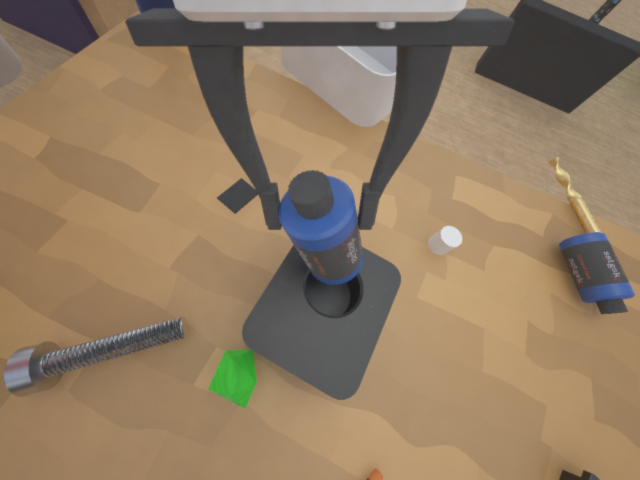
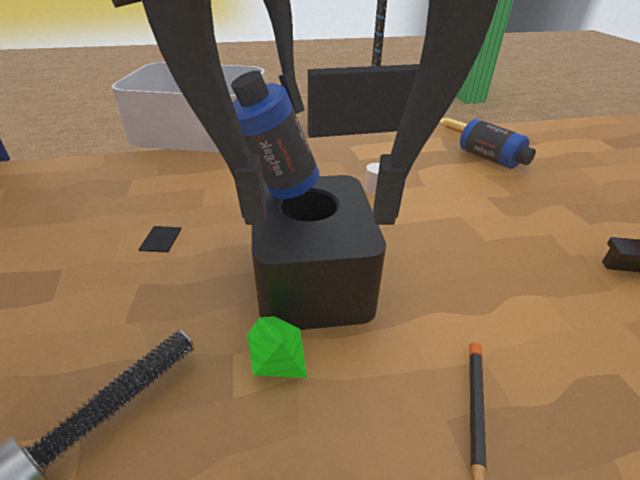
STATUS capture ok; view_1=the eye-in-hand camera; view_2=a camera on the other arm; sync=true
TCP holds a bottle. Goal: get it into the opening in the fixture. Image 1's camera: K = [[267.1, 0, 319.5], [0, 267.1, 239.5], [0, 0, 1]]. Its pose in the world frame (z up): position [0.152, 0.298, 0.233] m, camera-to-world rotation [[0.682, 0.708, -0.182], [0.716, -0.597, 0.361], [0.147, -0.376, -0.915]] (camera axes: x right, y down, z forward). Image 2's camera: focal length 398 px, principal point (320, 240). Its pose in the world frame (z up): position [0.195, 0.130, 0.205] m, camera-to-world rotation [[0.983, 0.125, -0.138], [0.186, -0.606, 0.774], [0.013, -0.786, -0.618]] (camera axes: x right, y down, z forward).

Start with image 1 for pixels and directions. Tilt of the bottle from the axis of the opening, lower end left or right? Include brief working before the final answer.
Lower end at (335, 259)
50 mm back along its center line: (320, 219)
If it were straight, that would be at (356, 227)
The difference has a component of 33.7 px left
At about 1.96 px/mm, that's 33.7 / 1.96 = 17.2 mm
Its top leans asin(17.2 / 50) = 20° that way, so its lower end points right
Answer: right
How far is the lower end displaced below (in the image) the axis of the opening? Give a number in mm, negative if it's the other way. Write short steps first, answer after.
Lower end at (335, 259), opening at (333, 286)
Gap along the axis ≈ 8.4 mm
Pushed straight in, it lands at (333, 262)
Its miss has a component of 23.6 px up in the image
Scale that way ≈ 1.43 px/mm
Offset = 23.6 / 1.43 = 16.5 mm
Answer: -16.5
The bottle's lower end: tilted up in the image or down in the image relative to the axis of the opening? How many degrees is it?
6° down
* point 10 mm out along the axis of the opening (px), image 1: (336, 283)
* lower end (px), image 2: (295, 182)
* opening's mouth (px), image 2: (309, 203)
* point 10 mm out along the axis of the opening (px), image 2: (308, 190)
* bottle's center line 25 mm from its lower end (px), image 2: (281, 153)
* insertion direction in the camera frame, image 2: [-0.01, 0.79, 0.62]
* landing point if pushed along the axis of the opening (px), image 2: (295, 193)
